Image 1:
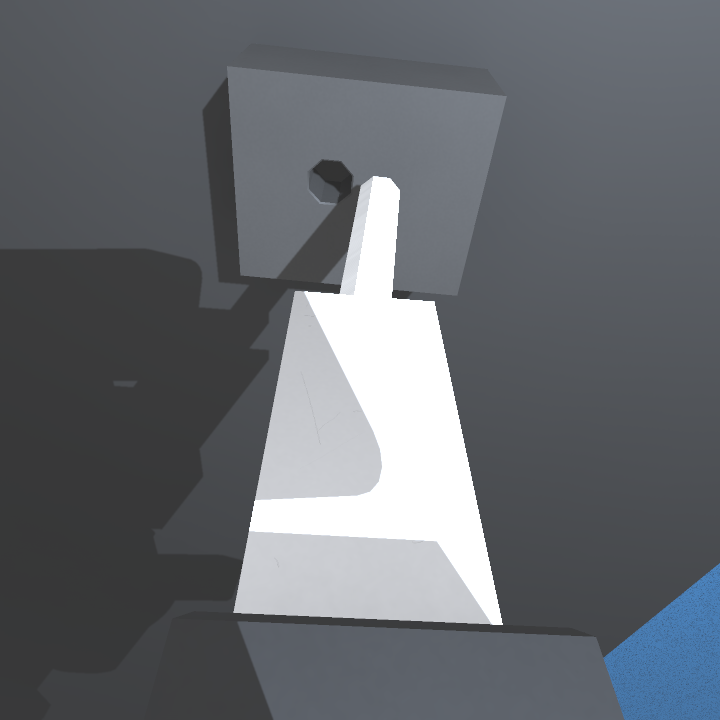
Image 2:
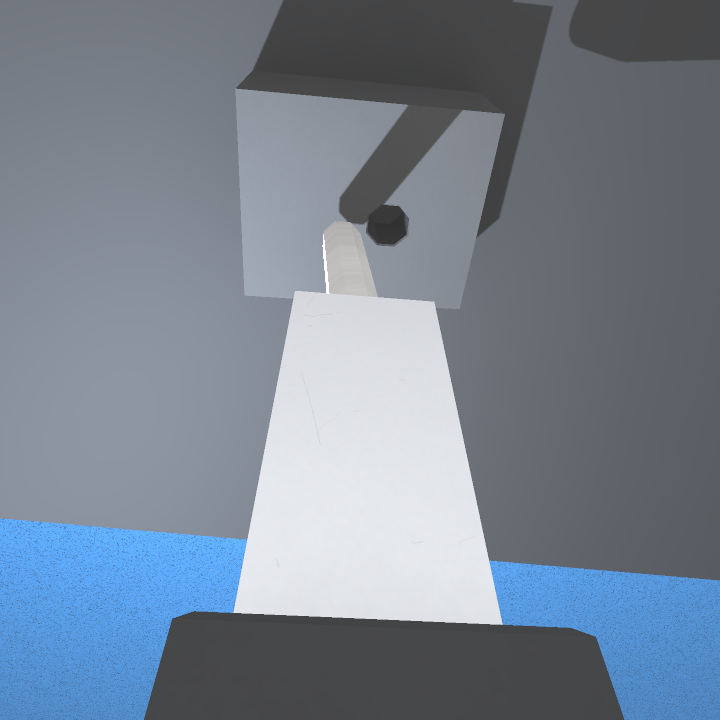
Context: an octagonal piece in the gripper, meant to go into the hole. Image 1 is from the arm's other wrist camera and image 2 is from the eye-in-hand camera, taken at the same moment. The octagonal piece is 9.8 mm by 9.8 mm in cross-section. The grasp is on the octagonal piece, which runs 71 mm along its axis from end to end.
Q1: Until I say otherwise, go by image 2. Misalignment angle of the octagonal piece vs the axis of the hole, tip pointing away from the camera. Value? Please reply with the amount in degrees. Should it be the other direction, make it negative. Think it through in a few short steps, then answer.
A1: If it were straight, the octagonal piece would be seen about 23° from end-on
It's seen about 20° from end-on
Its tail end leans 23 - 20 = 3° towards the camera, so its tip points away from the camera
So: 3
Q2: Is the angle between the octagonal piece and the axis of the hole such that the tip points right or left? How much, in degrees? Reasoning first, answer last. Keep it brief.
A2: Tip at (341, 238)
30 mm back along its center line: (349, 285)
If it were straight, that would be at (341, 293)
The difference has a component of 9.0 px right
At about 4.57 px/mm, that's 9.0 / 4.57 = 2.0 mm
Its tail end leans asin(2.0 / 30) = 4° that way, so its tip points left
So: 4° left
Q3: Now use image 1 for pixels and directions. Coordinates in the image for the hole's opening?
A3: (330, 183)
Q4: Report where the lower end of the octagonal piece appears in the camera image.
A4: (379, 194)
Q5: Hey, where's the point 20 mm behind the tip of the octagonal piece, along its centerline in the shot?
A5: (374, 235)
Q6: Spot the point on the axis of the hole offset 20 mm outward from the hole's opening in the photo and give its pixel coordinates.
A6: (323, 215)
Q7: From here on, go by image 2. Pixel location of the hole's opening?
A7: (388, 225)
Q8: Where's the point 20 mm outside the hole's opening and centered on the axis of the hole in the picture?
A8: (394, 256)
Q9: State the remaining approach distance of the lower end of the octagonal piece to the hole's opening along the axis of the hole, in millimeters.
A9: 8.0 mm
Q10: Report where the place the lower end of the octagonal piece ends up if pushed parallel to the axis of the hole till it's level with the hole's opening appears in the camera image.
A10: (341, 227)
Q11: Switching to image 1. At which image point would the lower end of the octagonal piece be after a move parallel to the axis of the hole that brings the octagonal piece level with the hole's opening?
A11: (379, 182)
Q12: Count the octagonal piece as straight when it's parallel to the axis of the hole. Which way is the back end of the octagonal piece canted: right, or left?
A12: It's canted left.
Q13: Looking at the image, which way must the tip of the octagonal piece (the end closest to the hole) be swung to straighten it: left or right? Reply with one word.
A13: left
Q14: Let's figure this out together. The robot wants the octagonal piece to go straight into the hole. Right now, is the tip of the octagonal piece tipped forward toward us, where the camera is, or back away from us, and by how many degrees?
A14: Forward toward us, 4 degrees.
